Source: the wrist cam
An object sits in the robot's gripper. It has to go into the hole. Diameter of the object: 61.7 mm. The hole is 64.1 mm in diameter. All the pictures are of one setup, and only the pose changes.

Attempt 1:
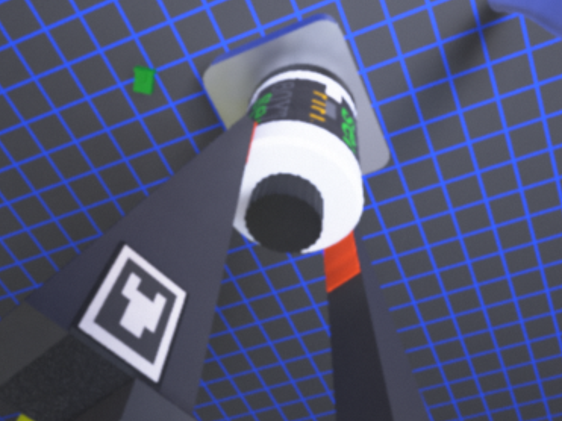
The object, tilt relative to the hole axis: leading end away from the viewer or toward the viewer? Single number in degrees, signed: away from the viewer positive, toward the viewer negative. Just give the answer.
-5
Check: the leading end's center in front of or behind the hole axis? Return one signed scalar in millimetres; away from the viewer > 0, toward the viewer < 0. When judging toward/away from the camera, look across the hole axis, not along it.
0.1
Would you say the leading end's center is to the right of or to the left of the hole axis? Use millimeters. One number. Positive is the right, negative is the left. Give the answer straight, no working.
0.3
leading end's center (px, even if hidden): x=302, y=118
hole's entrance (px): x=301, y=115
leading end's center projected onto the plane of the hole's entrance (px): x=302, y=115

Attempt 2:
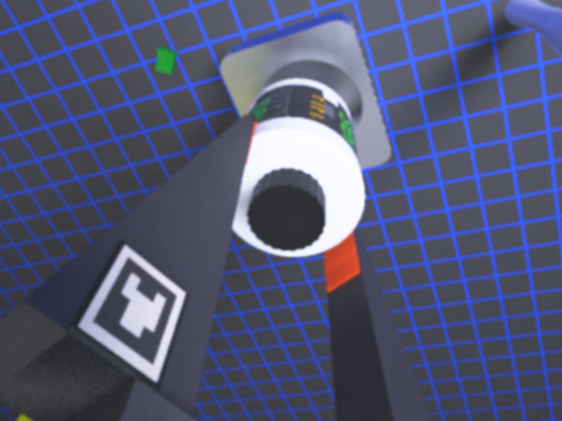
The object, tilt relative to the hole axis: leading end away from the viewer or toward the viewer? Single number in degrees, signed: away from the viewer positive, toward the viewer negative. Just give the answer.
4
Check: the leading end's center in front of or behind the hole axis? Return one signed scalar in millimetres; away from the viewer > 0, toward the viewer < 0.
5.1
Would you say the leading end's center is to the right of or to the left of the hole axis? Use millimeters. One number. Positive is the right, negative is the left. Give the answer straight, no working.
-5.6
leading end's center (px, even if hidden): x=298, y=127
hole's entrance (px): x=310, y=108
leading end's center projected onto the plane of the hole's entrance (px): x=300, y=114

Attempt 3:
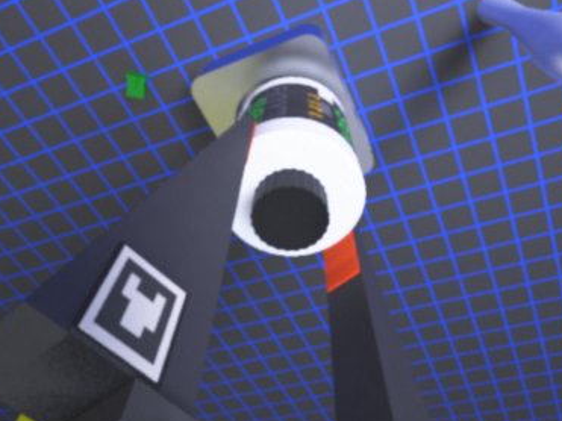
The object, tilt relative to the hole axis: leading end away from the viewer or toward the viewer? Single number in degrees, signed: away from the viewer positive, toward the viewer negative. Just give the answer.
5
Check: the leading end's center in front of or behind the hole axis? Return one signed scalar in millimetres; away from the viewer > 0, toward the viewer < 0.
-3.2
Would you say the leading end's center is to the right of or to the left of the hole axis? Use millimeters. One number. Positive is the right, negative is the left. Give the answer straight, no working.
3.1
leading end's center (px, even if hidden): x=292, y=126
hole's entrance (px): x=287, y=123
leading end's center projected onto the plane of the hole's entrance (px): x=293, y=119

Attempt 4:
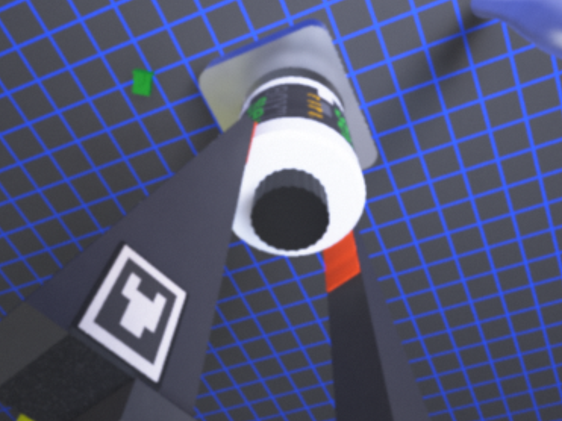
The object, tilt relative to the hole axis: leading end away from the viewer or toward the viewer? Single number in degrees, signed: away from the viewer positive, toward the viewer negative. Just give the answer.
0
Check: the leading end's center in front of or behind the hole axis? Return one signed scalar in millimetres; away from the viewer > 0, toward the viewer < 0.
0.0
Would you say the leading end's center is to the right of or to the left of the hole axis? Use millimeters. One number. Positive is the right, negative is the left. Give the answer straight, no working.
0.0
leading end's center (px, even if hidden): x=292, y=126
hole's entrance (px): x=292, y=116
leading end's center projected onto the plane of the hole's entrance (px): x=292, y=116

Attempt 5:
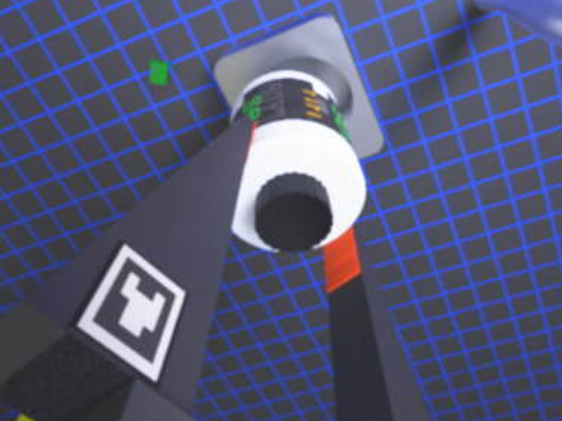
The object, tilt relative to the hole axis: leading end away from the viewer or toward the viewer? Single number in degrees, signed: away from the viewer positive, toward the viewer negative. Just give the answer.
-5
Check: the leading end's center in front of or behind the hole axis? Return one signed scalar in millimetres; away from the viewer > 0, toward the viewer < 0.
-2.0
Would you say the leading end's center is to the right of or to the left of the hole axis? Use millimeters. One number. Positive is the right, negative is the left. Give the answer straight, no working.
-10.9
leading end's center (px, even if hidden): x=285, y=118
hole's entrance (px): x=303, y=103
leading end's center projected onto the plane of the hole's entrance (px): x=286, y=100

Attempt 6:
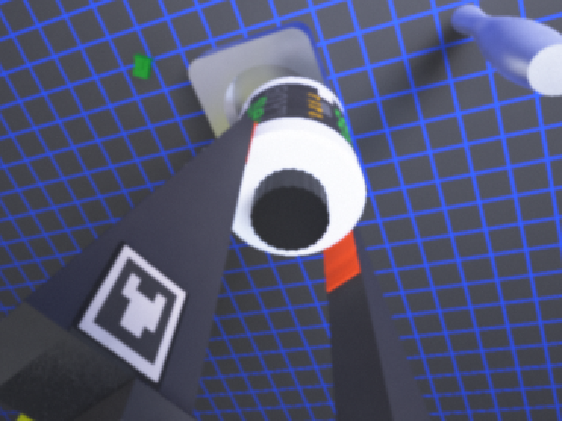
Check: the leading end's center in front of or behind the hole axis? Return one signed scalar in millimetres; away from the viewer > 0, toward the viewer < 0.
-8.8
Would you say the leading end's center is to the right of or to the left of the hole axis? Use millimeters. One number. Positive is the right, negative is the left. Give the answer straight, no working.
15.6
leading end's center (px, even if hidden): x=292, y=126
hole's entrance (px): x=271, y=110
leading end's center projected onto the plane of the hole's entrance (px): x=297, y=106

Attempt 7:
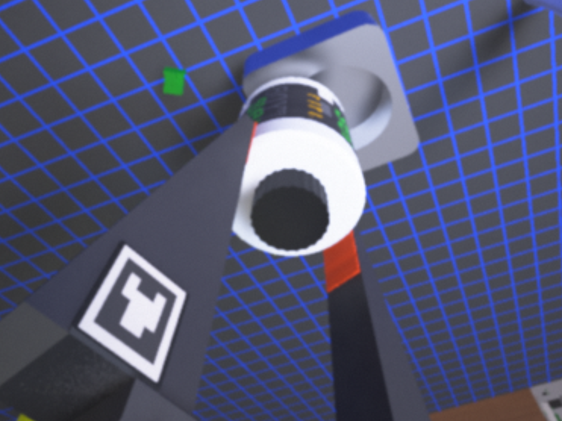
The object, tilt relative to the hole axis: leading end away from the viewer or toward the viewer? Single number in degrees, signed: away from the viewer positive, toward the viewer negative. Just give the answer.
12
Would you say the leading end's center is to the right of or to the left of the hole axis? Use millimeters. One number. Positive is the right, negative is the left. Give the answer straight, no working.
-28.9
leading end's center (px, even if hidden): x=292, y=126
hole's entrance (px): x=339, y=112
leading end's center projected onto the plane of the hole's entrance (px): x=291, y=119

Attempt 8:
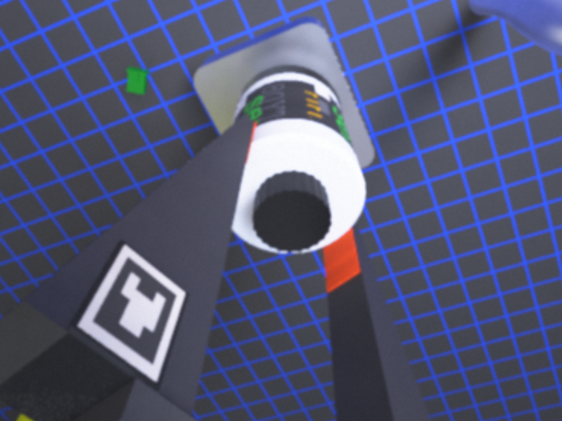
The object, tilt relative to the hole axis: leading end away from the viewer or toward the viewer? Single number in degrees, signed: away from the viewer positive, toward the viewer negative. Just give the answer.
-3
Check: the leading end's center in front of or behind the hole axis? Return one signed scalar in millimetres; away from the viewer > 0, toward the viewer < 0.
-1.0
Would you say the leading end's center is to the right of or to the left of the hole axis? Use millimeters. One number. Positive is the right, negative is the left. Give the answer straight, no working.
-0.1
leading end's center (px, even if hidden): x=288, y=121
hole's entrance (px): x=288, y=115
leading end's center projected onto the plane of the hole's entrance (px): x=288, y=113
